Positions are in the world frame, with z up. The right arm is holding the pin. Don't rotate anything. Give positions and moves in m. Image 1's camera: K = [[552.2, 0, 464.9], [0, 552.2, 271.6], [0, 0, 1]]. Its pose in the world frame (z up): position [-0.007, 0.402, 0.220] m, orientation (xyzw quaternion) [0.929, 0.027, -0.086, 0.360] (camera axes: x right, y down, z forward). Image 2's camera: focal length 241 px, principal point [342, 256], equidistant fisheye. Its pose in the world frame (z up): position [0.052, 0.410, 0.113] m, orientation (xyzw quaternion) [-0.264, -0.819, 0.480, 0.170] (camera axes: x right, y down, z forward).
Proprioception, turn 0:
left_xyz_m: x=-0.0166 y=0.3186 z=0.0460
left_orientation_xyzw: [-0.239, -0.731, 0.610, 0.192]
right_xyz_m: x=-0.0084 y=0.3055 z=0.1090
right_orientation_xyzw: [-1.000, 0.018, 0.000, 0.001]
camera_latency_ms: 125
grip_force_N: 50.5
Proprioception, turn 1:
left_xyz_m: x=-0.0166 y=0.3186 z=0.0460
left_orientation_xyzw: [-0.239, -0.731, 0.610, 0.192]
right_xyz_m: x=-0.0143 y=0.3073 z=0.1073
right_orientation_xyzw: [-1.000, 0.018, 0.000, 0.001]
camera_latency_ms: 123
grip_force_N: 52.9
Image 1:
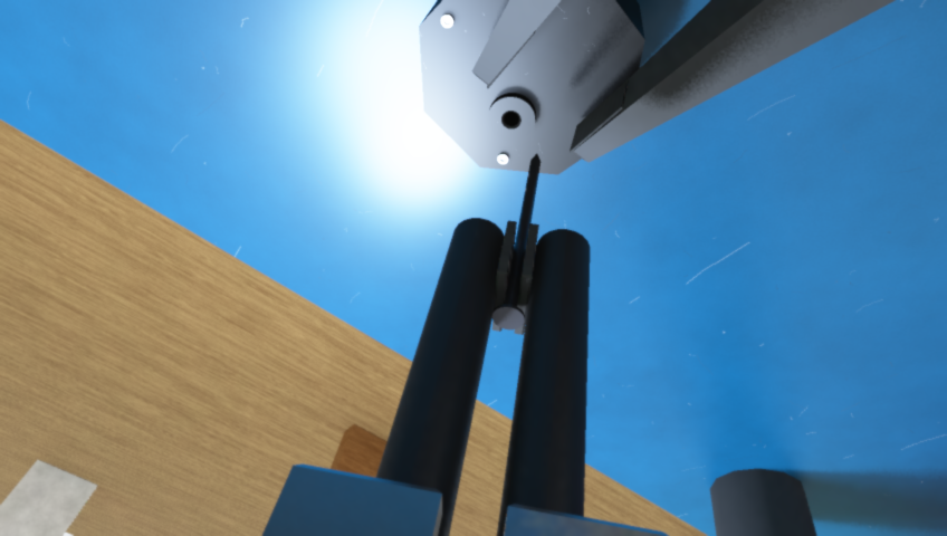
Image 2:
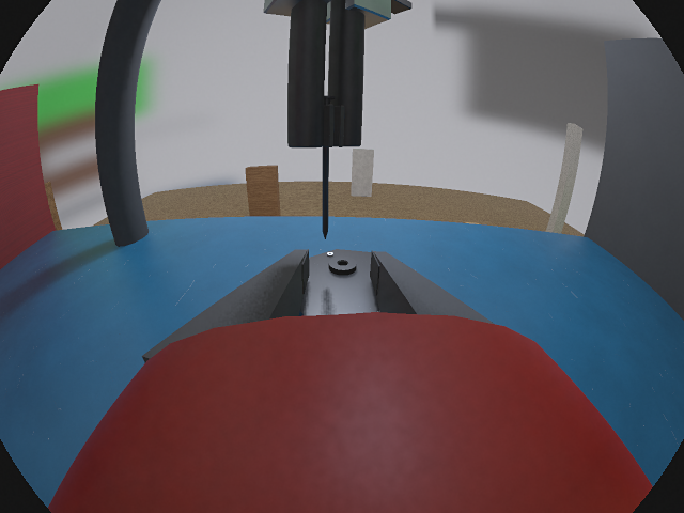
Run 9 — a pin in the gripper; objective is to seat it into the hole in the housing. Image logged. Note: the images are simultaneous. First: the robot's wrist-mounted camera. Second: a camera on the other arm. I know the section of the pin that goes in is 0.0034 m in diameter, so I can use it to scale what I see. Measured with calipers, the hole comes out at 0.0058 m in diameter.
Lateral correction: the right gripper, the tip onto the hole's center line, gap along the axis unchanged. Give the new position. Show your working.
Now at x=-0.0143 y=0.3073 z=0.1073
Move by x=-0.0108 y=0.0027 z=0.0000
x: -0.0143 - 0.0108 = -0.0251
y: 0.3073 + 0.0027 = 0.3100
z: 0.1073 + 0.0000 = 0.1073
So: x=-0.0251 y=0.3100 z=0.1073
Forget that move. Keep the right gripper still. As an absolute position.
x=-0.0143 y=0.3073 z=0.1073
